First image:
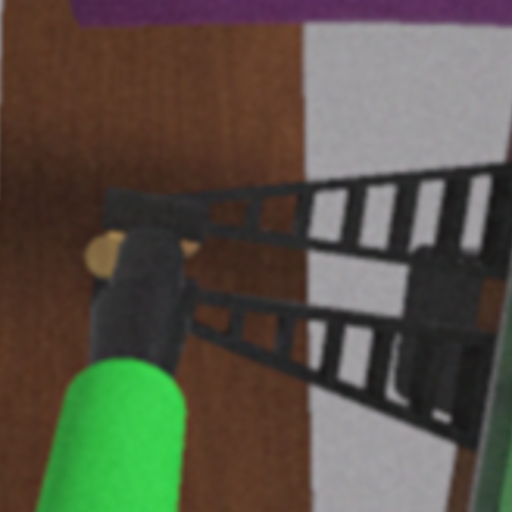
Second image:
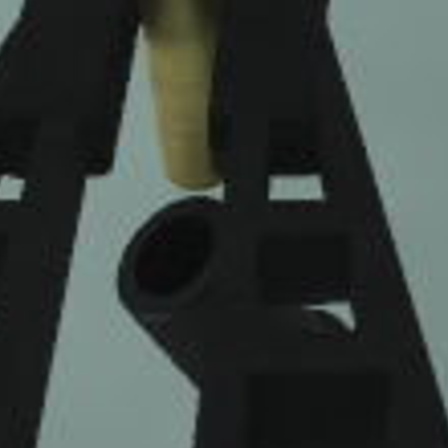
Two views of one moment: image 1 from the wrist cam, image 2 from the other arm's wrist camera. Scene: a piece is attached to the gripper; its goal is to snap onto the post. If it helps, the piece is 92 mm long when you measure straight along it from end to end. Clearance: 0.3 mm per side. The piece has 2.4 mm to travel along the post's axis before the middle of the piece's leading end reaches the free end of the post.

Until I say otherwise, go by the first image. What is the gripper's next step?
Tilt the piece's back end 24° toward the top of the picture, pivoting on its leading end. Move the piece 8 mm left. Then slide it straight on.
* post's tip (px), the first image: (106, 256)
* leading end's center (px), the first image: (151, 254)
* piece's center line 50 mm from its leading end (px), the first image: (122, 427)
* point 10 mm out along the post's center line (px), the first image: (96, 259)
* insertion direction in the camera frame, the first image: [-0.01, -0.12, 0.99]
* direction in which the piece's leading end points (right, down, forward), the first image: [-0.04, -0.51, 0.86]
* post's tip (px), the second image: (201, 155)
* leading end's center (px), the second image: (174, 253)
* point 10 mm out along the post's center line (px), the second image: (208, 215)
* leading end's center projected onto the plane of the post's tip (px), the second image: (172, 239)
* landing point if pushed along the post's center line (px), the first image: (153, 254)
